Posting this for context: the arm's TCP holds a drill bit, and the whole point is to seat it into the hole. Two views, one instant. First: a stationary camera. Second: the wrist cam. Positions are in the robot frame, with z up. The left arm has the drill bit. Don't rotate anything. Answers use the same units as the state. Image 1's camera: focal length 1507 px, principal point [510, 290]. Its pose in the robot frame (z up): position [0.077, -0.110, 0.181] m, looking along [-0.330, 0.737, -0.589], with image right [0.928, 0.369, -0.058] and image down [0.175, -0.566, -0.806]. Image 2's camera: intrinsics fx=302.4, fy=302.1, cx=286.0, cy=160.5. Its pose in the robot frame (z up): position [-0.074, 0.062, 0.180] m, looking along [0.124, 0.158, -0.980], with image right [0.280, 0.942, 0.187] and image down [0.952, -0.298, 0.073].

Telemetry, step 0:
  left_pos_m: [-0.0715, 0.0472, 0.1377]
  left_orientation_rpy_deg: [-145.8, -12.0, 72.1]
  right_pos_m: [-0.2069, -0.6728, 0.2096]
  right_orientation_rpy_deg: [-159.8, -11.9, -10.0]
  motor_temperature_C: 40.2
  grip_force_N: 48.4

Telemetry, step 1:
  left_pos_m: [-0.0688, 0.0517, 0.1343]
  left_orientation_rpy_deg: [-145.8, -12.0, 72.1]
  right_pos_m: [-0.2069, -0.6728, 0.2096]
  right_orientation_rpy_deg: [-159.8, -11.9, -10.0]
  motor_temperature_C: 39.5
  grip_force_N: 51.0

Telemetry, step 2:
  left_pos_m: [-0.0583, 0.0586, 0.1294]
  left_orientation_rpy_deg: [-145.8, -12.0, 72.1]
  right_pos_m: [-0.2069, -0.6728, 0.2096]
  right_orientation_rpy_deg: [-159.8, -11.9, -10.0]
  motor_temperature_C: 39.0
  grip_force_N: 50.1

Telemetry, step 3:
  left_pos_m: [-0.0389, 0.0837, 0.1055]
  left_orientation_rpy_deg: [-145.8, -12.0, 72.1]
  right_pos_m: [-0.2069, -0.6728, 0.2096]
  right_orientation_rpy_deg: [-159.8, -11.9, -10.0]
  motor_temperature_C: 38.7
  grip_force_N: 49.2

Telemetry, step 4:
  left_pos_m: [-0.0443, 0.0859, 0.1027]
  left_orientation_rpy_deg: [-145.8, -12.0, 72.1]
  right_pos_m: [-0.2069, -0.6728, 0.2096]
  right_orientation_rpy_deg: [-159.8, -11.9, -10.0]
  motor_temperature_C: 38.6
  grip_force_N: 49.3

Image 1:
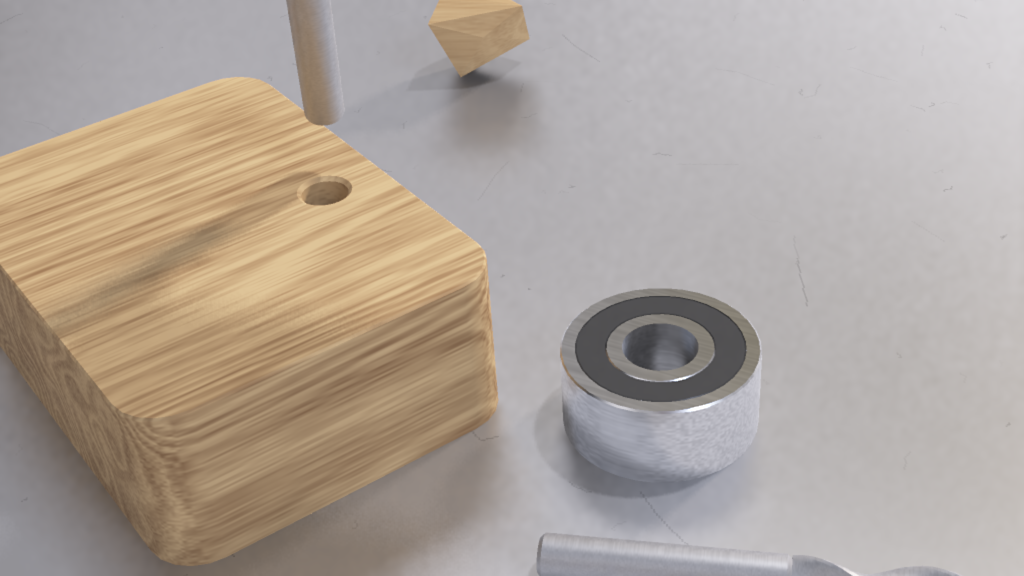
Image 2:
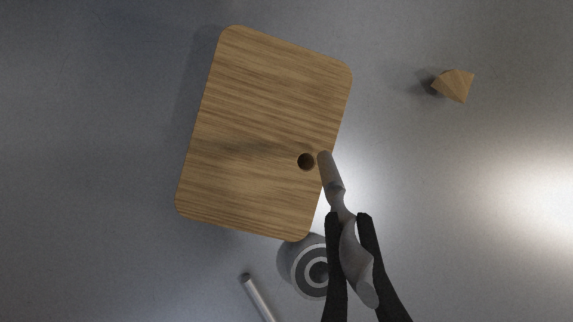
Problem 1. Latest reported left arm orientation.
[-145.8, -12.0, 72.1]
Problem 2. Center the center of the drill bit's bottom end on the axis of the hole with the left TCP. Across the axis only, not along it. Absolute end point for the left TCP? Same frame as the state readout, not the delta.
[-0.0431, 0.0799, 0.1027]
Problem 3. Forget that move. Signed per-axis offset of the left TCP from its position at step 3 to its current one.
[-0.0054, 0.0022, -0.0028]
